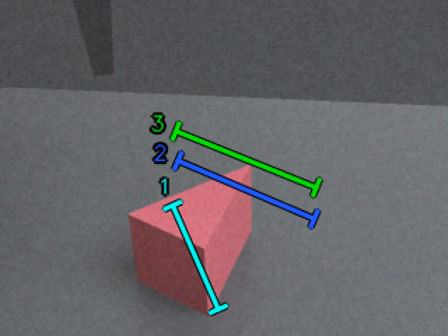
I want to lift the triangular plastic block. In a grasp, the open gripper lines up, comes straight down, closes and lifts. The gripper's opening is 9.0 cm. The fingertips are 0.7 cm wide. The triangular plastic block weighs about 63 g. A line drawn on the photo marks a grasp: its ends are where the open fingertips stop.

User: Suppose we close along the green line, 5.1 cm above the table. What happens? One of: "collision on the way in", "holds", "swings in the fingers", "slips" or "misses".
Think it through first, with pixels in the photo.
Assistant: Open fingertips: (175, 131) and (316, 187)
Way in: clear.
Between the pads: nothing. They close 0.8 cm short of it.
Answer: misses
